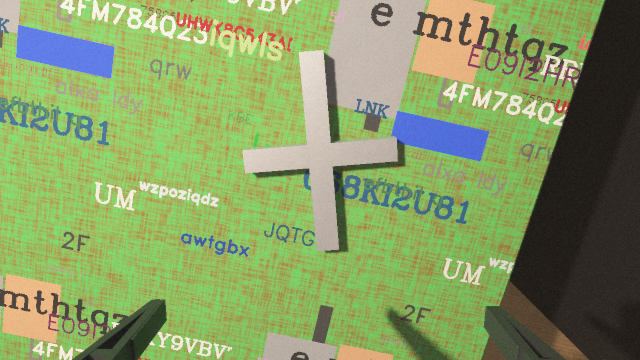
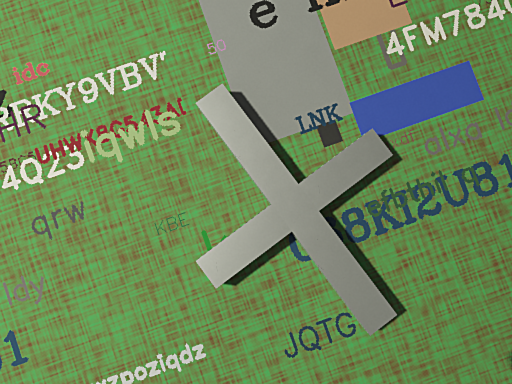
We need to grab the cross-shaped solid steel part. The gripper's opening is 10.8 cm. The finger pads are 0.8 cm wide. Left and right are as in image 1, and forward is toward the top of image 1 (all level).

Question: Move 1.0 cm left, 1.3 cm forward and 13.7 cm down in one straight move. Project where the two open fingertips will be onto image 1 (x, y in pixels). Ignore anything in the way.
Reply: (232, 186) and (391, 188)

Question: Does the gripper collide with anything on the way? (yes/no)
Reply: no
